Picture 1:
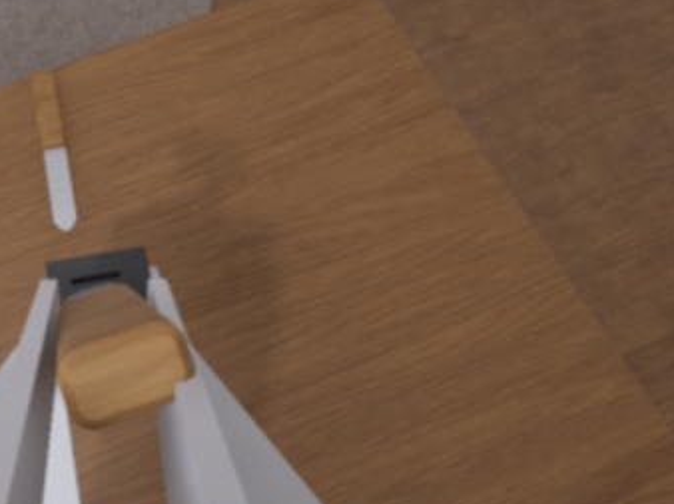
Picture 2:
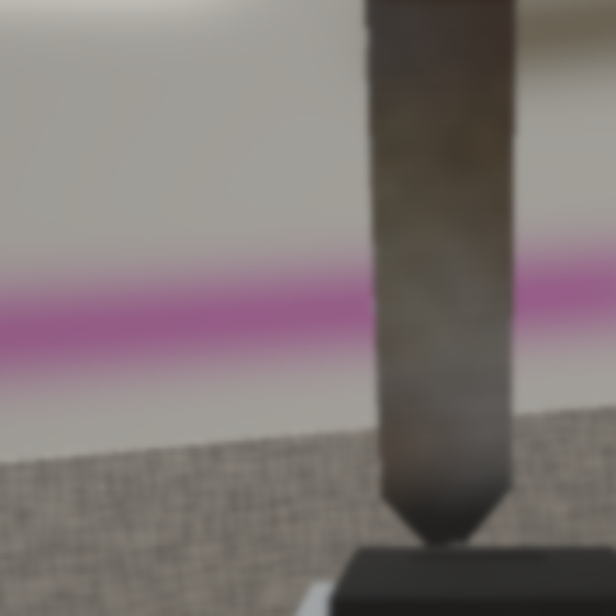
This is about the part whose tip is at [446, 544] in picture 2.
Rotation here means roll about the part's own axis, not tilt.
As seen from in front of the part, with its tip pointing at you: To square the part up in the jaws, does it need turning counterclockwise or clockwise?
Counterclockwise
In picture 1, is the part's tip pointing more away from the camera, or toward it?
Away
